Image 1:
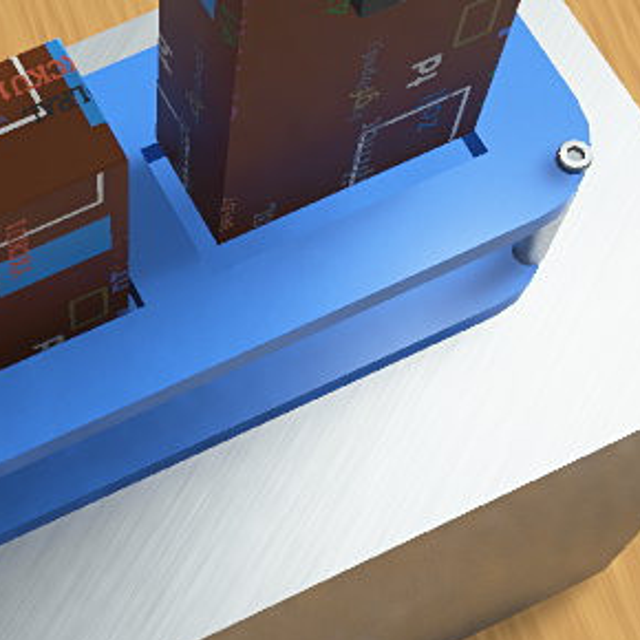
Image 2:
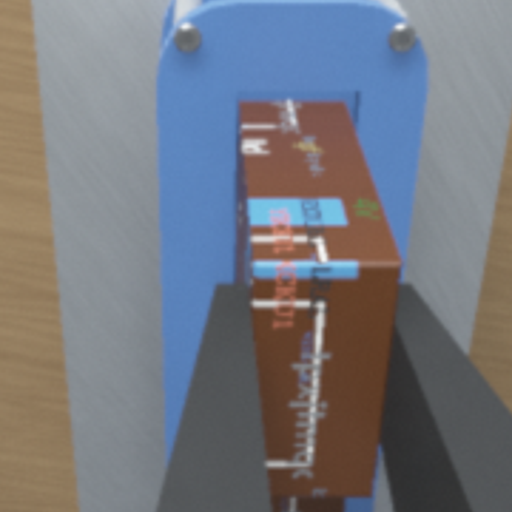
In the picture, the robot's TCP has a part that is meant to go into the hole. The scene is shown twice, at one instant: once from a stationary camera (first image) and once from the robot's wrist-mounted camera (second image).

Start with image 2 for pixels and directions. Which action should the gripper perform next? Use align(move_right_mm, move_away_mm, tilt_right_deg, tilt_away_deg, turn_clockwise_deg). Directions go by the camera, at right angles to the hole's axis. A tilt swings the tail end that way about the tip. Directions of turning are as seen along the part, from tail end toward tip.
align(1.1, 0.9, 0, 0, 0)
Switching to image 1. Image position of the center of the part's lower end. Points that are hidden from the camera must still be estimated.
(314, 136)
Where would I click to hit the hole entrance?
(313, 150)
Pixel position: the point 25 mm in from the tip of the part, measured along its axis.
(336, 18)
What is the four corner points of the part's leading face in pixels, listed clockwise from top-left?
(159, 141), (404, 35), (469, 132), (219, 243)
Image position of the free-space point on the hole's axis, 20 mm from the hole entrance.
(331, 59)
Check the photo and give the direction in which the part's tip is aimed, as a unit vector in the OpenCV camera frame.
[0.03, 0.33, 0.94]
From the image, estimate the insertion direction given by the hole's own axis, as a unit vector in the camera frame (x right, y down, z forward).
[0.02, 0.33, 0.94]
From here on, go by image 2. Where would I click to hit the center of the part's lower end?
(286, 201)
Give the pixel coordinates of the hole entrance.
(292, 201)
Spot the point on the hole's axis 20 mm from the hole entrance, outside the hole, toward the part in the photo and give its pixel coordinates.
(302, 253)
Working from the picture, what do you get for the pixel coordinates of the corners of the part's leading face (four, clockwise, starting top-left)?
(241, 101), (341, 101), (326, 290), (237, 290)
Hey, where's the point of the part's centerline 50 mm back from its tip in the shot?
(312, 356)
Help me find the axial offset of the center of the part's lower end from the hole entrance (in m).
0.0011 m
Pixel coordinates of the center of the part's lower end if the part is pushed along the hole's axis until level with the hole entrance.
(286, 198)
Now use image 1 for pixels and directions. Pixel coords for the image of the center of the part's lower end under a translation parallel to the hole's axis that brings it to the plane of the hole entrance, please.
(313, 141)
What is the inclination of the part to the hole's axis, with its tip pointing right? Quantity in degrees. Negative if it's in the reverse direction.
0.1
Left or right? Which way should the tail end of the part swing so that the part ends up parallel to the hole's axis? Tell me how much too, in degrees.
Right, 0.1°
